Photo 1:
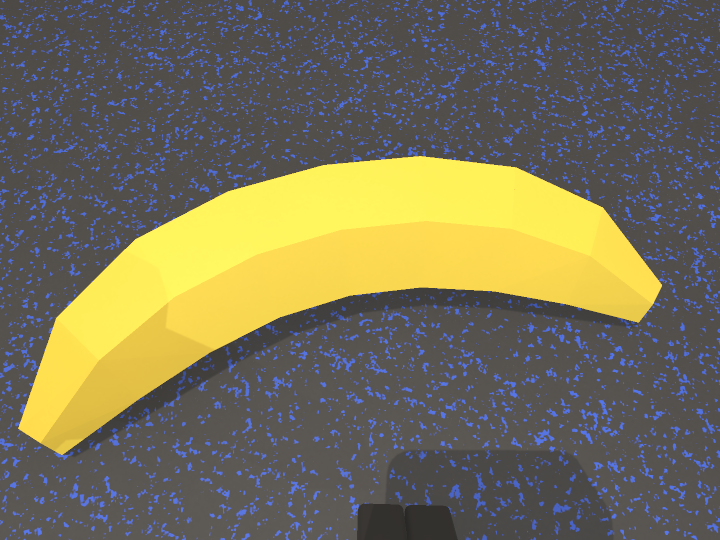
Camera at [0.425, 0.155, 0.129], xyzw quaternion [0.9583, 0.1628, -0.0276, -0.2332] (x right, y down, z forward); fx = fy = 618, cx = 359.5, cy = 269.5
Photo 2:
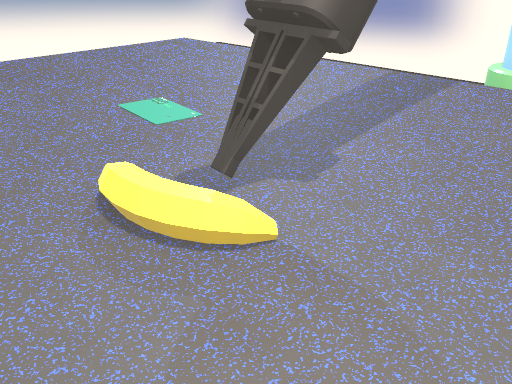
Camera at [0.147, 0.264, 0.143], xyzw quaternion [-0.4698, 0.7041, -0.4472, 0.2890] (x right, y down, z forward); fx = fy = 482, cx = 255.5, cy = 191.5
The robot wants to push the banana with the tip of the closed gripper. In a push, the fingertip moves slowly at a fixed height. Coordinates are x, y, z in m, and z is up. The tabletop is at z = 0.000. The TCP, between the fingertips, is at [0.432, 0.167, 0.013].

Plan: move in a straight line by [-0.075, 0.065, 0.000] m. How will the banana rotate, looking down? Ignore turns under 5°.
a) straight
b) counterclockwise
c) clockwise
c

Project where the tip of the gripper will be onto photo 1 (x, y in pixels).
[181, 134]

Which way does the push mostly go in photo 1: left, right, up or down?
up

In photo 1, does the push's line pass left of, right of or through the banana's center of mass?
Left of it

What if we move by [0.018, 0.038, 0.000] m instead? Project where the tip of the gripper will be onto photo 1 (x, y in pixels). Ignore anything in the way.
[544, 362]
